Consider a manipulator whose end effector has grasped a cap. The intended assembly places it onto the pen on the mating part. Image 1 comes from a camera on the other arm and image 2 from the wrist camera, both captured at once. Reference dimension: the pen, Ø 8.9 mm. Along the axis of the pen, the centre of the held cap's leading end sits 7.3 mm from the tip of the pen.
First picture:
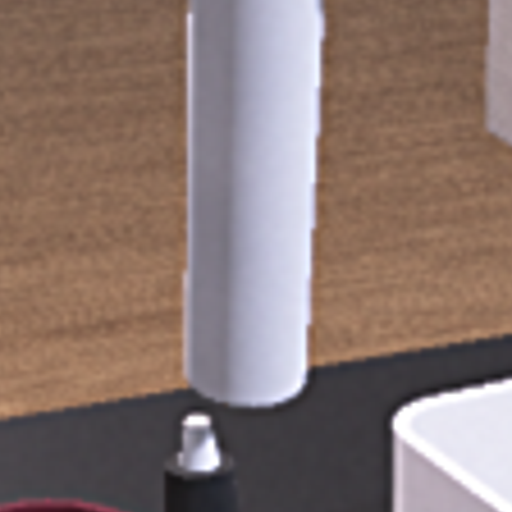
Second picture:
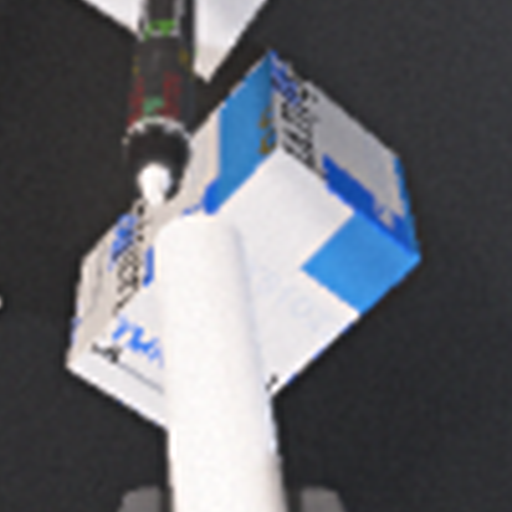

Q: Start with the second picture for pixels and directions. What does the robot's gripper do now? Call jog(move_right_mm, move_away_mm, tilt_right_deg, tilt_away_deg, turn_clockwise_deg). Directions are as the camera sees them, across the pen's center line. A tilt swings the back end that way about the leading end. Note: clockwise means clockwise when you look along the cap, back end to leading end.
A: jog(-6.8, -3.5, -6, -8, 0)
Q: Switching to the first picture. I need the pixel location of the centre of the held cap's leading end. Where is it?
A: (245, 376)
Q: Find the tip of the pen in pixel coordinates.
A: (197, 421)
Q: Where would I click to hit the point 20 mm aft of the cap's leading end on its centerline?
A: (249, 211)
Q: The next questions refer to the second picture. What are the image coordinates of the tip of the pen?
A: (153, 198)
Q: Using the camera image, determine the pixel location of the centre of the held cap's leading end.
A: (198, 249)
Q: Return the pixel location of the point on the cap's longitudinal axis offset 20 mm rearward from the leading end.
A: (210, 348)
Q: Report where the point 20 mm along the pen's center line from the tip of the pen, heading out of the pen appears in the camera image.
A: (147, 274)
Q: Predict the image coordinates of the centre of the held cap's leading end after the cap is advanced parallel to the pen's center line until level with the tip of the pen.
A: (199, 222)
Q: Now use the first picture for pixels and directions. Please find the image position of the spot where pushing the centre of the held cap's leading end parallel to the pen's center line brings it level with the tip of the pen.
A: (248, 437)
